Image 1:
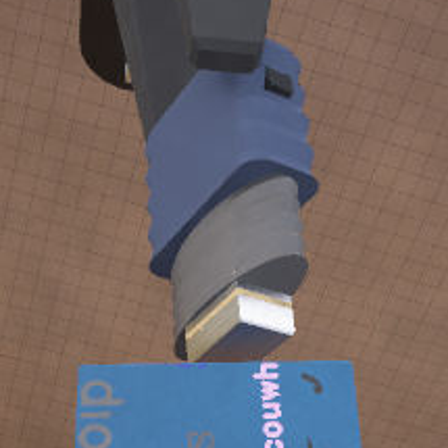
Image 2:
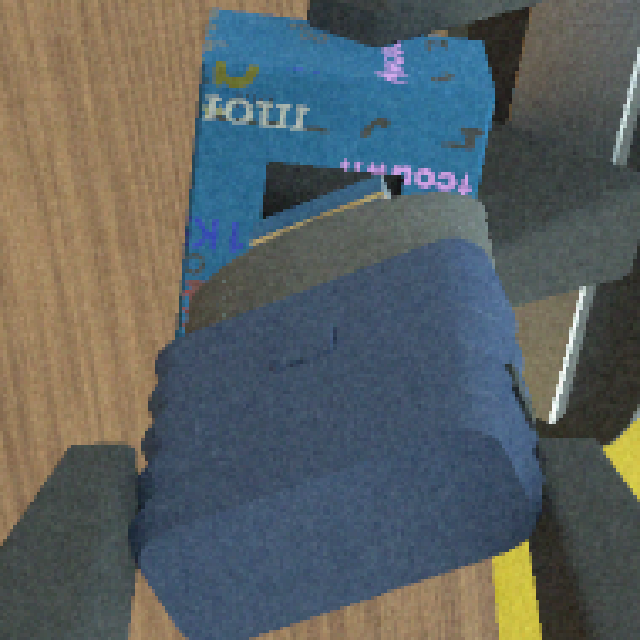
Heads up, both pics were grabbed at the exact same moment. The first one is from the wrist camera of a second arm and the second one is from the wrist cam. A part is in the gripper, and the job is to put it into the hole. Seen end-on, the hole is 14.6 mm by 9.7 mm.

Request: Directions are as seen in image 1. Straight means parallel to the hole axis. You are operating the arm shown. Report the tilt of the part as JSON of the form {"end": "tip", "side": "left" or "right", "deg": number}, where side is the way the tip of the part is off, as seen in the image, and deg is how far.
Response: {"end": "tip", "side": "right", "deg": 2.0}
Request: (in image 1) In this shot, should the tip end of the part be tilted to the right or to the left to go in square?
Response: It should be tilted to the left.
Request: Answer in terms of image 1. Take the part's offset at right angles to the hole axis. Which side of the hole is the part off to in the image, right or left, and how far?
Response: Right, 2 mm
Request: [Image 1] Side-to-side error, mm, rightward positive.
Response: 2 mm
